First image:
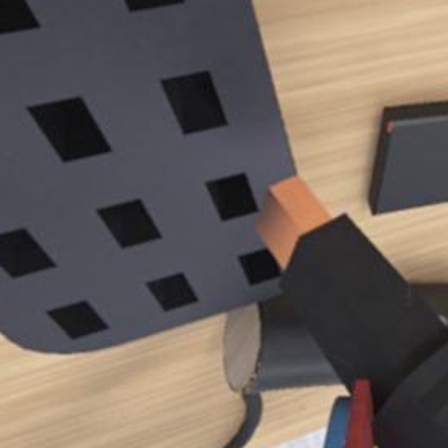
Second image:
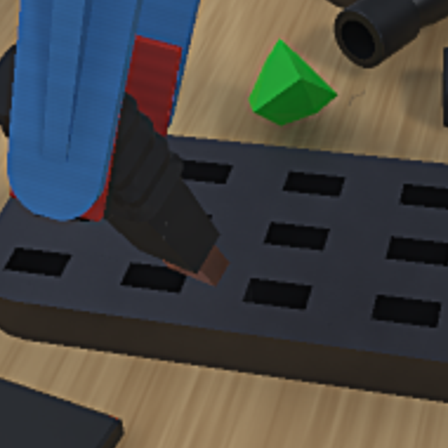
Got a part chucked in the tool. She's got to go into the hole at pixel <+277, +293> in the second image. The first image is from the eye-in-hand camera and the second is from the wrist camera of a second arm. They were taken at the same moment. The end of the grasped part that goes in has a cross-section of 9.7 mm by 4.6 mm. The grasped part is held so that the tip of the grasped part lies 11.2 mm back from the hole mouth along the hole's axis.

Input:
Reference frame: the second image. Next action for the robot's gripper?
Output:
Swing the part's tail end 18° right and 18° away from the camera, pivoting on its tip. Twist it 21° counterclockwise, as seen from its tail end. Move the part 12.4 mm right and 3.0 mm away from the camera. Then slide it straight in.
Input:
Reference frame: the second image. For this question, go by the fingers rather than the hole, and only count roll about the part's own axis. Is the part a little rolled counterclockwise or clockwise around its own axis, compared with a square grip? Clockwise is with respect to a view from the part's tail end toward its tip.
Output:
clockwise
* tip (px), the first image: (275, 201)
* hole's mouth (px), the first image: (195, 103)
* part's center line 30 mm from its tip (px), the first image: (409, 377)
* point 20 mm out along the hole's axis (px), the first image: (209, 225)
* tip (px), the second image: (200, 266)
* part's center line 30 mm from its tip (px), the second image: (120, 176)
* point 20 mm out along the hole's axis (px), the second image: (270, 205)
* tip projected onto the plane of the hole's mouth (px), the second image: (206, 314)
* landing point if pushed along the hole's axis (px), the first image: (264, 141)
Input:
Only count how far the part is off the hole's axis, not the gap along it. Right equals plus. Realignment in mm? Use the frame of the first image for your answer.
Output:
-8.1 mm
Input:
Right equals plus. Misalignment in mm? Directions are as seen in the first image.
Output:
8.1 mm
